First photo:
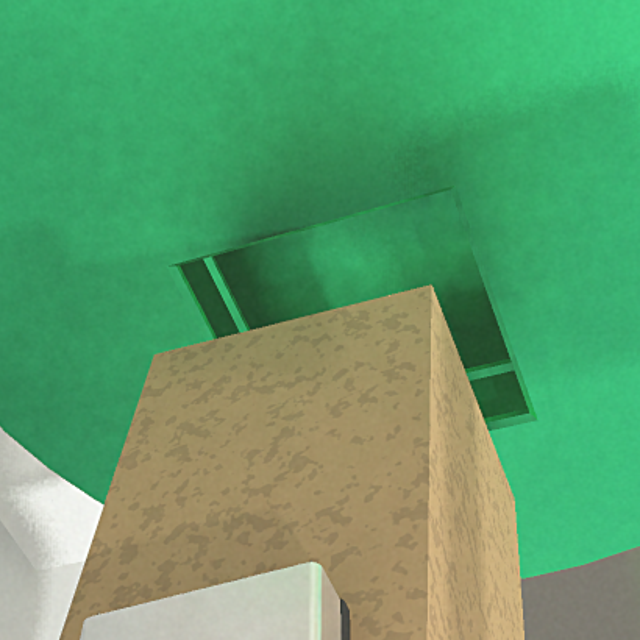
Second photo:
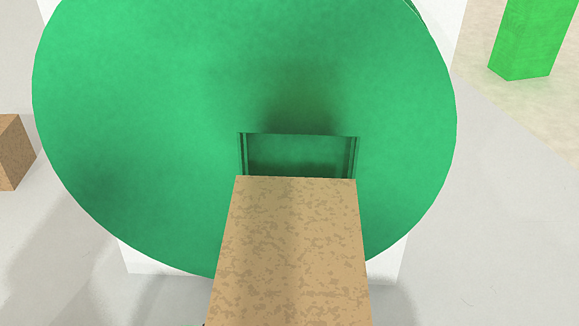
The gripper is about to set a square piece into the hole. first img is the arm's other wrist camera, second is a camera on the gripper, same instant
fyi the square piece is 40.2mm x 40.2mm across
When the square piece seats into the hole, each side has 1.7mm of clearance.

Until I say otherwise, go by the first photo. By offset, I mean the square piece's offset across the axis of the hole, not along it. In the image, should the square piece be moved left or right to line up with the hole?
Right
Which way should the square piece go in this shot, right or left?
It should go right.
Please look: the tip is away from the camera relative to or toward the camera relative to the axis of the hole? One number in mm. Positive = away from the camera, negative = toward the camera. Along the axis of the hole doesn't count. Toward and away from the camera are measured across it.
0.6
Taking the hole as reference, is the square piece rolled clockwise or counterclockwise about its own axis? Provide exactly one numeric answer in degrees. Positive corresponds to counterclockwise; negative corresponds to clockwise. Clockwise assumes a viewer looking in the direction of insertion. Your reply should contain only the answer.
0
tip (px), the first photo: [339, 428]
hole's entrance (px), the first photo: [357, 345]
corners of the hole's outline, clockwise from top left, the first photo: [175, 270], [450, 193], [530, 417], [280, 472]
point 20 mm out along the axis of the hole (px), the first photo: [350, 431]
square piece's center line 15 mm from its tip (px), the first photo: [331, 505]
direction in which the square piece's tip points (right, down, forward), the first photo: [0.09, -0.56, 0.82]
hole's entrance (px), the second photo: [296, 181]
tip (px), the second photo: [294, 219]
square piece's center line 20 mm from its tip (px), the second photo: [292, 262]
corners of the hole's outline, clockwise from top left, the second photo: [239, 134], [357, 138], [346, 223], [245, 218]
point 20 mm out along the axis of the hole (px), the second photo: [294, 217]
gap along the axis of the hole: 19.1 mm
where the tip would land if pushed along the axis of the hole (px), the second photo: [296, 185]
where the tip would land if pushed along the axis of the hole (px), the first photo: [347, 347]
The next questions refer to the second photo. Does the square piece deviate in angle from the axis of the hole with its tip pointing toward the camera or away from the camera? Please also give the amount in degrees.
1° toward
